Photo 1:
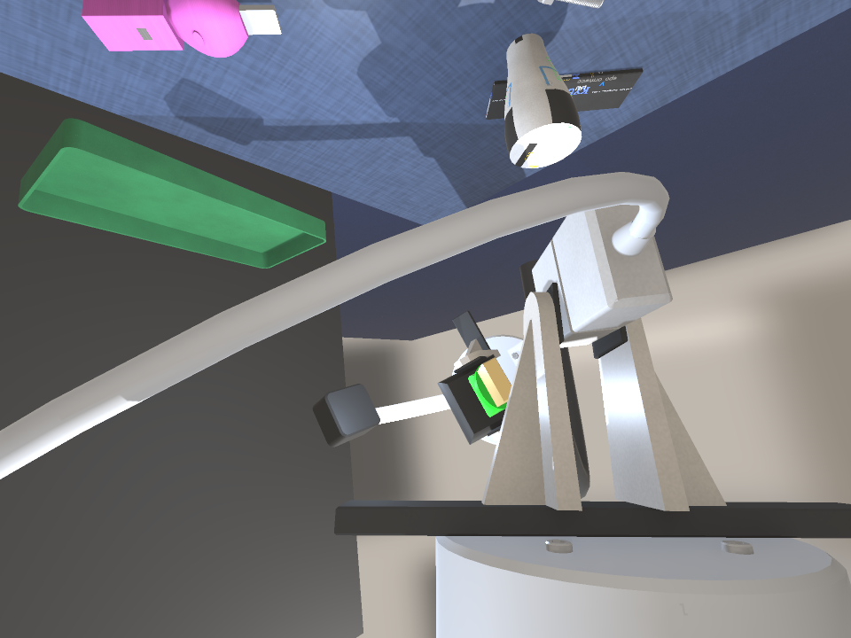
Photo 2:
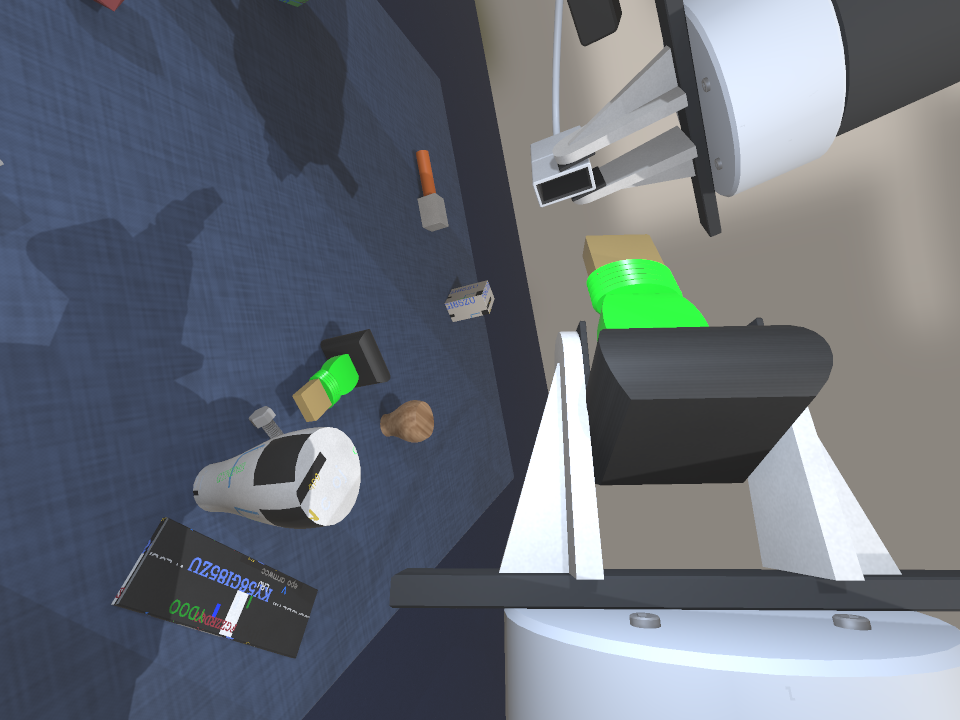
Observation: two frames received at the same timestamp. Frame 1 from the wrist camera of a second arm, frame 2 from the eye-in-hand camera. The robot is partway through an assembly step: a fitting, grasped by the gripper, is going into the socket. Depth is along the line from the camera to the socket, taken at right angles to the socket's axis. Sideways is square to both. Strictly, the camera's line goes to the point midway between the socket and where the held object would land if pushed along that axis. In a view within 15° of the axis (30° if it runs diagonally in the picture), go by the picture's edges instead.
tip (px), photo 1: (499, 379)
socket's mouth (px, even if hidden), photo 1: (559, 305)
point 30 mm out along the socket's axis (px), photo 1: (535, 328)
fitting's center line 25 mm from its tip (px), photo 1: (491, 387)
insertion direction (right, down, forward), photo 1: [-0.01, -0.27, -0.96]
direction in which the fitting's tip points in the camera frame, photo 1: [-0.01, -0.33, -0.95]
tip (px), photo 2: (614, 244)
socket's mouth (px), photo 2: (564, 186)
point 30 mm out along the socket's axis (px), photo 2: (569, 220)
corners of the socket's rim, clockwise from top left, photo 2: (538, 186), (586, 169), (590, 186), (543, 202)
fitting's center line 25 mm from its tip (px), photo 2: (632, 290)
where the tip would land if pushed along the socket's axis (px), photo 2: (590, 155)
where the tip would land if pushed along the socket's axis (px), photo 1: (537, 353)

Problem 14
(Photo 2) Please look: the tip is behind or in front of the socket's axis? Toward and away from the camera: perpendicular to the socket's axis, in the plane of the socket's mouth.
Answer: in front

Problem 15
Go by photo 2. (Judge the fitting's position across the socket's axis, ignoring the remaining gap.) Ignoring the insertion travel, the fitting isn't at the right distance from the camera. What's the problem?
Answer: It's too close to the camera.

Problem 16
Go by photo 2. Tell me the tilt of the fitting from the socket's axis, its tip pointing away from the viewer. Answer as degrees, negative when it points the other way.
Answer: 1

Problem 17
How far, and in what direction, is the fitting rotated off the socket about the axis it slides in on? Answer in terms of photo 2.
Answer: 21 degrees clockwise

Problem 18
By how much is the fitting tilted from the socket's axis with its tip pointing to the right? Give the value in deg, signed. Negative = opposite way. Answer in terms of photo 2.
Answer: -3

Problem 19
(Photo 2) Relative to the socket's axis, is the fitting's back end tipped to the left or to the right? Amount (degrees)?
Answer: right, 3°

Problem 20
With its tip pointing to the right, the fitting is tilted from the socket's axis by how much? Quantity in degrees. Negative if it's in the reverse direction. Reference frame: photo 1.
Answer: 0
